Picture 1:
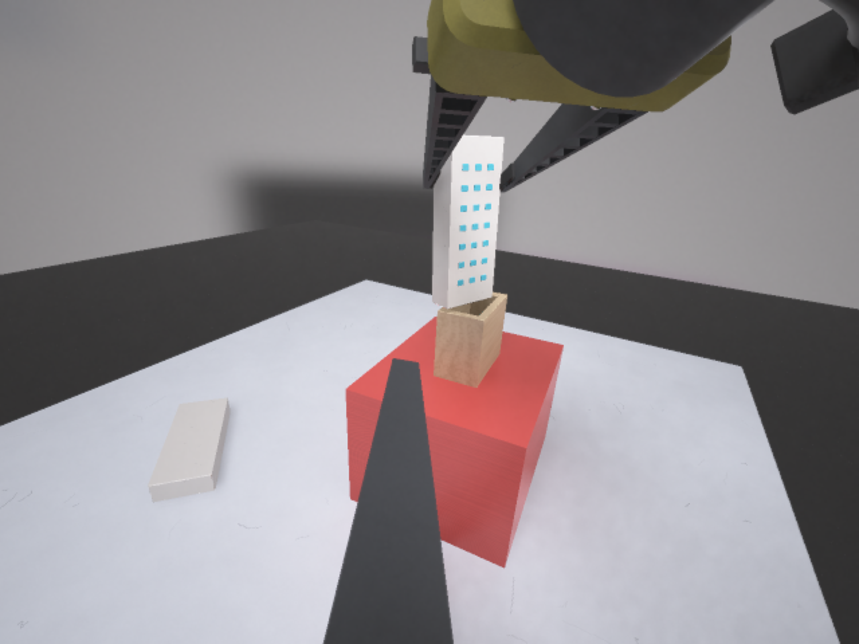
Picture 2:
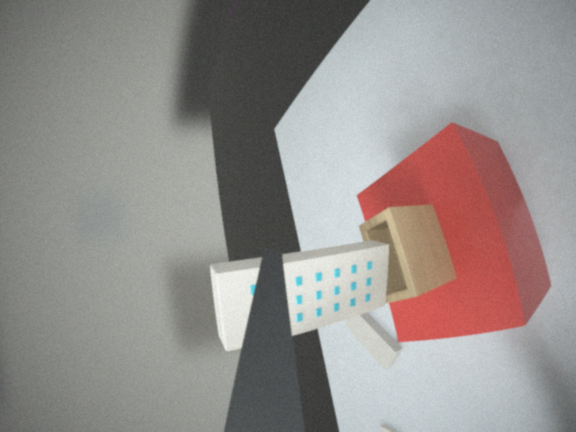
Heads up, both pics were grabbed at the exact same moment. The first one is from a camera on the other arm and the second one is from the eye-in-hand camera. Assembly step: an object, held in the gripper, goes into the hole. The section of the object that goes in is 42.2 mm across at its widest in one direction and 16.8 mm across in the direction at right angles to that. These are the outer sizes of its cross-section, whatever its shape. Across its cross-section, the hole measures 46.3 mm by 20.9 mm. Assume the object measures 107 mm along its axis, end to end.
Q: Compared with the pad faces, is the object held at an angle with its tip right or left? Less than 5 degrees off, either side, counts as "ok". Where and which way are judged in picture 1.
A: ok

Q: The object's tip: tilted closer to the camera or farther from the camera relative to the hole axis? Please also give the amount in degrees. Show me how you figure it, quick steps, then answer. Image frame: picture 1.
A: If it were straight, the object would be seen about 70° from end-on
It's seen about 71° from end-on
Its back end leans 71 - 70 = 1° farther from the camera, so its tip points closer to the camera
So: closer, 1 degree

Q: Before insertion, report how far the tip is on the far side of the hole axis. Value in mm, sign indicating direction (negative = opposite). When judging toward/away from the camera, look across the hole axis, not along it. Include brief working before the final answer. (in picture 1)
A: Picture 1: tip at (462, 300), hole at (474, 302)
Picture 2: tip at (379, 272), hole at (385, 258)
Let g be the gap along the axis, d the offset away from picture 1's camera, and s the offset to the right in picture 1
s ≈ -8.8 mm
In picture 1 it looks 0.5 mm out along the axis: 0.94 g + 0.35 d + 0.01 s = 0.5
In picture 2 it looks 8.5 mm across the axis (down is positive): -0.91 d - 0.41 s = 8.5
Solving: g = 2.6 mm, d = -5.4 mm
So: -5.4

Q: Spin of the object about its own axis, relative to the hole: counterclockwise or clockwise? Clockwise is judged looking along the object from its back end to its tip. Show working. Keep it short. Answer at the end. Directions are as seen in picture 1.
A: Across its tip, its midline runs from (440, 305) to (483, 294)
Matched to the hole, that would run from (451, 309) to (472, 292)
So it's rolled about 28° clockwise
So: clockwise

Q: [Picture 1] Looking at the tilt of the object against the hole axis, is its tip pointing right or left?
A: right

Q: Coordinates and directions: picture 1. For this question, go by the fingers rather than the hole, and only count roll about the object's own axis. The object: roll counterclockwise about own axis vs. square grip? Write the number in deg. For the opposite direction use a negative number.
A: 26
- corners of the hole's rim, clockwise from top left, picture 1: (449, 309), (471, 290), (497, 295), (478, 315)
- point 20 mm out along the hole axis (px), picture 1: (477, 275)
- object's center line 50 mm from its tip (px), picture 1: (465, 229)
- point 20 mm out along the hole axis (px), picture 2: (363, 263)
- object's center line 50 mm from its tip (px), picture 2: (315, 288)
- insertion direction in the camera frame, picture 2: [0.88, -0.07, 0.46]
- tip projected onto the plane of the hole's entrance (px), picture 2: (381, 272)
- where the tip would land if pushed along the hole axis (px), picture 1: (462, 303)

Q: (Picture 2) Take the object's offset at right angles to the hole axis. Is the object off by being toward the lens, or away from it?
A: Away from the lens, 6.1 mm.

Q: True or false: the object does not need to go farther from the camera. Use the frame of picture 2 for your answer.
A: True
